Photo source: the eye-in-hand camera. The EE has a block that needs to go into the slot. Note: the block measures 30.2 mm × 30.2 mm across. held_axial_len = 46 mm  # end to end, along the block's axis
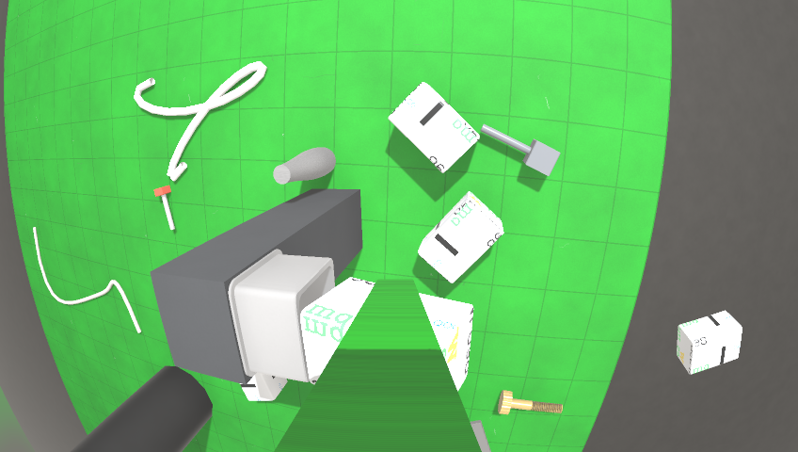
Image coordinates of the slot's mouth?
(320, 318)
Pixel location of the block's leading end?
(331, 329)
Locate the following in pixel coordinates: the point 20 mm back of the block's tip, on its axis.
(380, 345)
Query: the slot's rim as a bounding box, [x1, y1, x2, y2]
[298, 263, 337, 376]
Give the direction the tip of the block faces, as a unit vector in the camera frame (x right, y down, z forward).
[-0.88, -0.14, 0.46]
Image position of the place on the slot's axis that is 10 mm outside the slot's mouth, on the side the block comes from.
(345, 321)
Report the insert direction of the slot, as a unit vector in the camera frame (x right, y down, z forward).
[-0.98, -0.04, 0.20]
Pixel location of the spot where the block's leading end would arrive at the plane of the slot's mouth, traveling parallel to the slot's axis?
(313, 327)
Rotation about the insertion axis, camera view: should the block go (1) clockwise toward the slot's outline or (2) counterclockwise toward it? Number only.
1
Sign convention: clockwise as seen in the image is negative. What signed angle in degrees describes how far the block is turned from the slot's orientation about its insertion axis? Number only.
2
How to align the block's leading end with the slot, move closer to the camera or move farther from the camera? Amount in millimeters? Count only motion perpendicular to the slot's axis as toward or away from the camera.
6.0 mm farther
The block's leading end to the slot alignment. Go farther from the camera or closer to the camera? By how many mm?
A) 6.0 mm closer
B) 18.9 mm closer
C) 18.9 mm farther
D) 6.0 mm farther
D
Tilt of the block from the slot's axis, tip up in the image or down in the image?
up
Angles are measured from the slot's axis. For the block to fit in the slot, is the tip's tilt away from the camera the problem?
Yes
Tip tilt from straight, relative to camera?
13° away from the camera.
